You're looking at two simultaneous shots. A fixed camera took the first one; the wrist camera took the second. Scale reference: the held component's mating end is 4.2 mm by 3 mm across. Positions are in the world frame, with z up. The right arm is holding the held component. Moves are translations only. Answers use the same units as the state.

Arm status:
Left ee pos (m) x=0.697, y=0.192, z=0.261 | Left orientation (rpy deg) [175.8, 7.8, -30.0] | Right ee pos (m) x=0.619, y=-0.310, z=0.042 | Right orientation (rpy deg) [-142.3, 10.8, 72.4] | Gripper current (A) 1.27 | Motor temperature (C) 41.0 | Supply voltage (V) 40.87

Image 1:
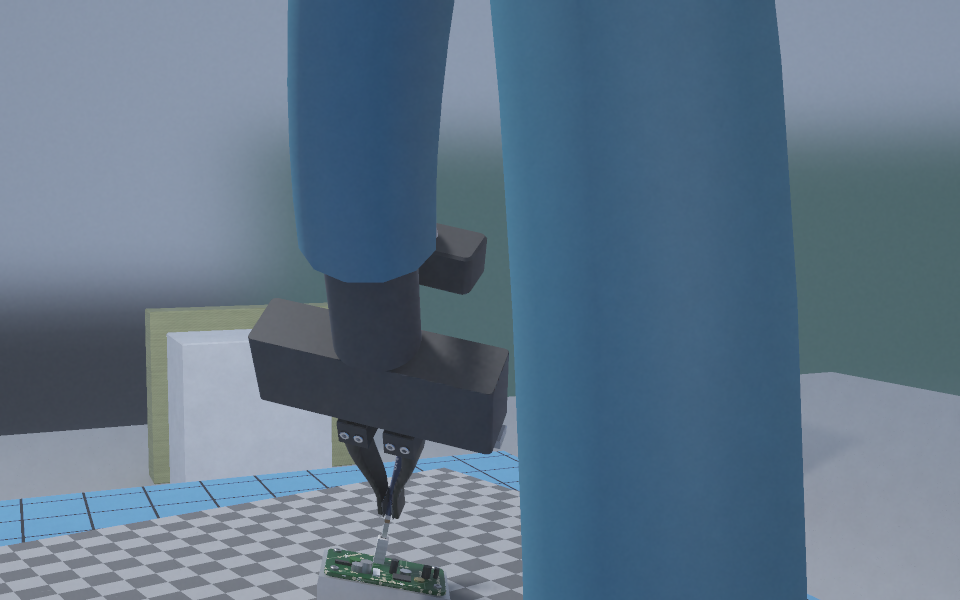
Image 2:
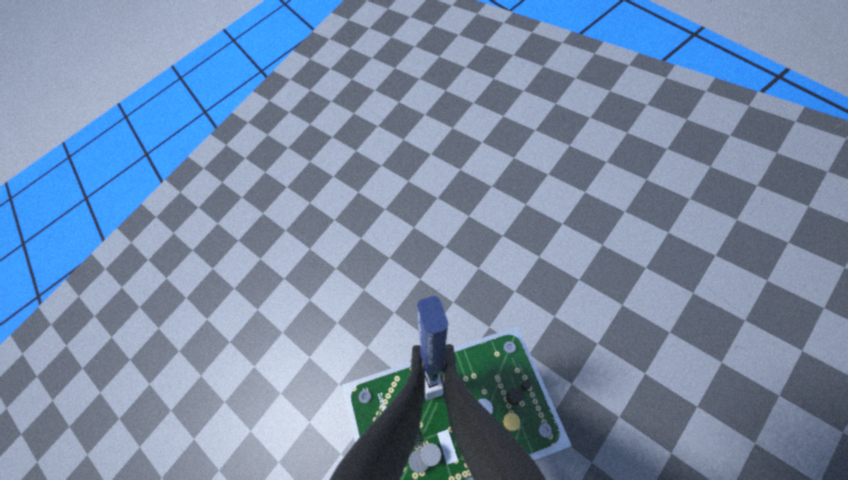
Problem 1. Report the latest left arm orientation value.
[175.8, 7.8, -30.0]
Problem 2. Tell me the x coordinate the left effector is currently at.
0.697
